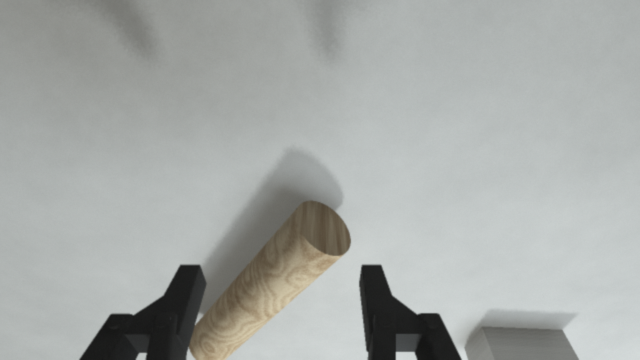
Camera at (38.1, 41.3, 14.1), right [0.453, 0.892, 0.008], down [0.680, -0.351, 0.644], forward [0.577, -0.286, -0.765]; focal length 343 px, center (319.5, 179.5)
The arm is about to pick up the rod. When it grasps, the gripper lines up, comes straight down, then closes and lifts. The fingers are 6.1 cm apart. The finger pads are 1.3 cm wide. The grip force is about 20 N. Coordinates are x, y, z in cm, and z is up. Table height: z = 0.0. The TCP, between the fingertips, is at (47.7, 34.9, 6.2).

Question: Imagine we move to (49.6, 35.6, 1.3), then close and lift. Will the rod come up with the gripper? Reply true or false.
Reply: false

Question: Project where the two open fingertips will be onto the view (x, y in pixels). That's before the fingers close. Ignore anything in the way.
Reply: (261, 209) and (377, 209)

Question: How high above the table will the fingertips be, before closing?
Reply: 1.3 cm
